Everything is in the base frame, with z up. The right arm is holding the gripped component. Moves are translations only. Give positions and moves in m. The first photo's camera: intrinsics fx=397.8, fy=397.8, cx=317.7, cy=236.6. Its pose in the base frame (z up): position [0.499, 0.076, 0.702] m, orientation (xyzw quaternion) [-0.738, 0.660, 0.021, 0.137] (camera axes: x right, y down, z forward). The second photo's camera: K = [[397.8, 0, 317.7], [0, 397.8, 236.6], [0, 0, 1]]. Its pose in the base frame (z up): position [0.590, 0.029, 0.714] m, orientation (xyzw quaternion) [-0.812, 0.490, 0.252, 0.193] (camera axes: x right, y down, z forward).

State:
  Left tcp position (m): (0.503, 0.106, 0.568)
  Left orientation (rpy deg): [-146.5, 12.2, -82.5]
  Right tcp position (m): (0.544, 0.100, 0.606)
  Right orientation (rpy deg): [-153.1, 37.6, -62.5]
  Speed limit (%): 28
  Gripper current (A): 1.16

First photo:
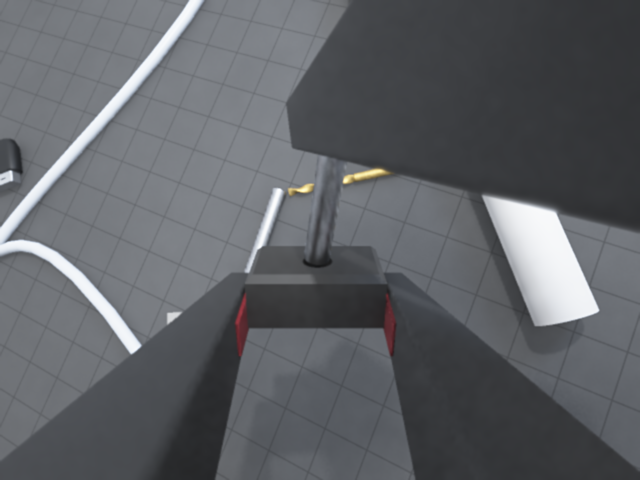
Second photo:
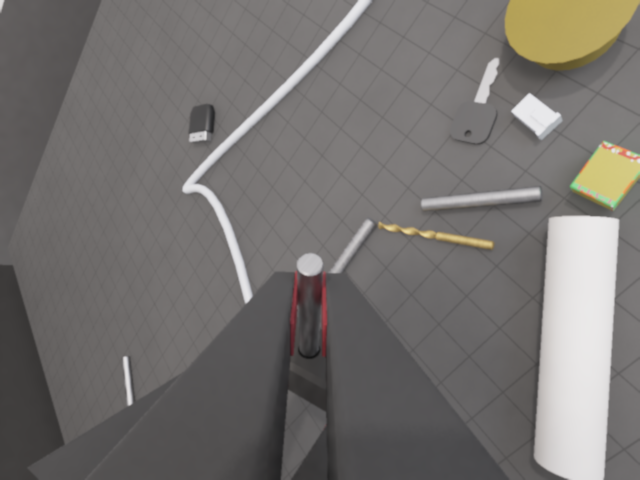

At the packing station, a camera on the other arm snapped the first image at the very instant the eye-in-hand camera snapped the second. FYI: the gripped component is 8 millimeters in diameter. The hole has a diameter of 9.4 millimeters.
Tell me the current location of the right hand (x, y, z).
(0.544, 0.100, 0.606)
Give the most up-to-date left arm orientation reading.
[-146.5, 12.2, -82.5]
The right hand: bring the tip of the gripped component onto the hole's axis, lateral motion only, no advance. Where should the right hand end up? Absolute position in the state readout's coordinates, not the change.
(0.544, 0.100, 0.606)
